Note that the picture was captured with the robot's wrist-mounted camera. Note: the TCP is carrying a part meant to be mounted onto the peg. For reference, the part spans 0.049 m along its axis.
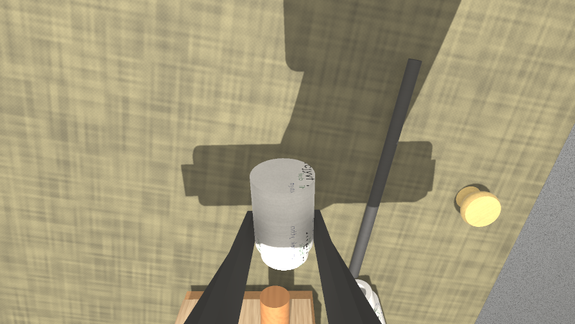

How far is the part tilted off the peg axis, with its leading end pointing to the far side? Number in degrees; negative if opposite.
8
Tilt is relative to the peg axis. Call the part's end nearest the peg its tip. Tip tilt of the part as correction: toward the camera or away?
As correction, the tip should be tilted 8° toward the camera.
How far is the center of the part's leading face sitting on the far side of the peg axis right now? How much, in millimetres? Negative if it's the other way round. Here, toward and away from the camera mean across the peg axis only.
0.8
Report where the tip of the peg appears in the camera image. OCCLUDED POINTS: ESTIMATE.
(274, 296)
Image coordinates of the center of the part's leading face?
(284, 252)
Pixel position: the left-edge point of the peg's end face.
(259, 296)
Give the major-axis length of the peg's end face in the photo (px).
30 px
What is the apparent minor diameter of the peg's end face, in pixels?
22 px
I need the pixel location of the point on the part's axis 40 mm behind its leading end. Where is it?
(282, 190)
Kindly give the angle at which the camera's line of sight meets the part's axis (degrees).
45°
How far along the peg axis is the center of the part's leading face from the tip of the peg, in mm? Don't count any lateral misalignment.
29.2 mm
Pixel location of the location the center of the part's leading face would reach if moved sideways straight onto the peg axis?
(274, 253)
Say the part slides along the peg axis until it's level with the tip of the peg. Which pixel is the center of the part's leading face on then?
(284, 295)
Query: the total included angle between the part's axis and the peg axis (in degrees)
8°
